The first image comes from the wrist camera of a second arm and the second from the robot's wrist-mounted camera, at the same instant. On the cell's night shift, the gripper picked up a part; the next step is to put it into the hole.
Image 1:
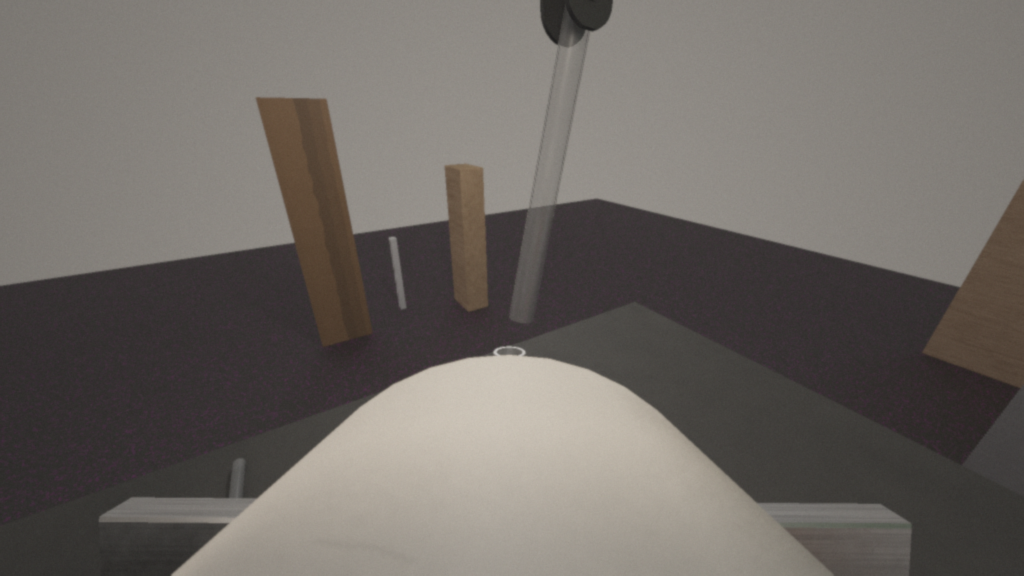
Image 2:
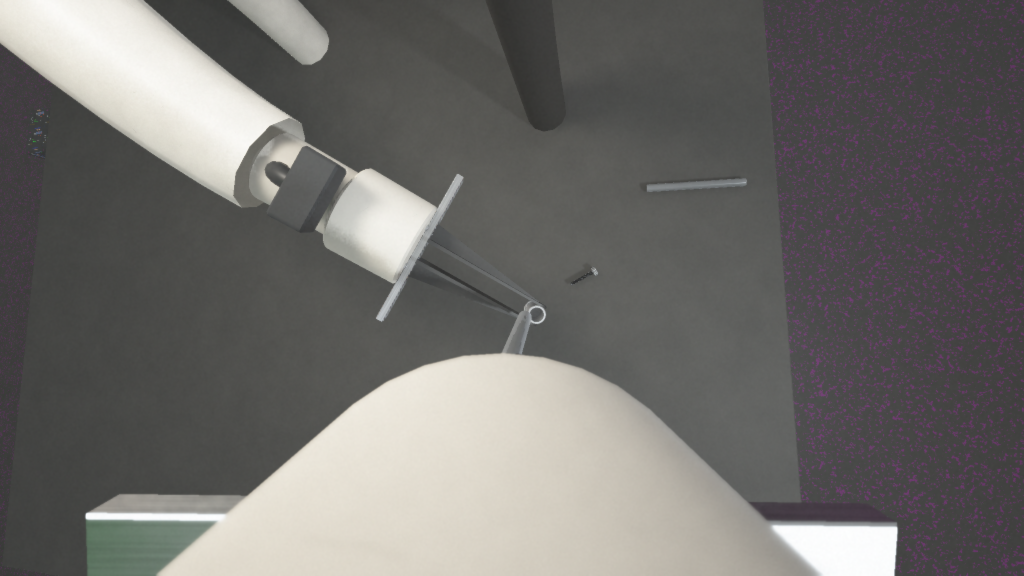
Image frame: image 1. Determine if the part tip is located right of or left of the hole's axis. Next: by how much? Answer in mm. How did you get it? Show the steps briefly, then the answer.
Tip at (521, 318), hole at (509, 351)
Gap along the axis ≈ 18.9 mm
Pushed straight in, it lands at (520, 359)
Its miss has a component of 10.9 px right
Scale that way ≈ 2.18 px/mm
Offset = 10.9 / 2.18 = 5.0 mm
Answer: 5.0 mm right
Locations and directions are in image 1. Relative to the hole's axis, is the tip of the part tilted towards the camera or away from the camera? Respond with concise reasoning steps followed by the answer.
If it were straight, the part would be seen about 75° from end-on
It's seen about 71° from end-on
Its rear end leans 75 - 71 = 4° towards the camera, so its tip points away from the camera
Answer: away
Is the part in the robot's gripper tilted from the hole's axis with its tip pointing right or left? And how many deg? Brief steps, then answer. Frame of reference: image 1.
Tip at (521, 318)
50 mm back along its center line: (542, 202)
If it were straight, that would be at (523, 200)
The difference has a component of 19.6 px right
At about 2.46 px/mm, that's 19.6 / 2.46 = 8.0 mm
Its rear end leans asin(8.0 / 50) = 9° that way, so its tip points left
Answer: 9 degrees left
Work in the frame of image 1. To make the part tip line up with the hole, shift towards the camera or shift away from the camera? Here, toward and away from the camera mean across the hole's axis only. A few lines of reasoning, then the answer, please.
Tip at (521, 318), hole at (509, 351)
Gap along the axis ≈ 18.9 mm
Pushed straight in, it lands at (520, 359)
Its miss has a component of 7.7 px towards the camera
Scale that way ≈ 0.8 px/mm
Offset = 7.7 / 0.8 = 9.6 mm
Answer: away
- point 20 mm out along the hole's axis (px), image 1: (509, 310)
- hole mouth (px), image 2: (536, 314)
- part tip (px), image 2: (524, 317)
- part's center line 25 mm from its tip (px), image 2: (521, 325)
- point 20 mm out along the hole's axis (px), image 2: (538, 318)
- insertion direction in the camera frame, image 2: [-0.02, -0.06, 1.00]
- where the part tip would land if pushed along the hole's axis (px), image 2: (523, 314)
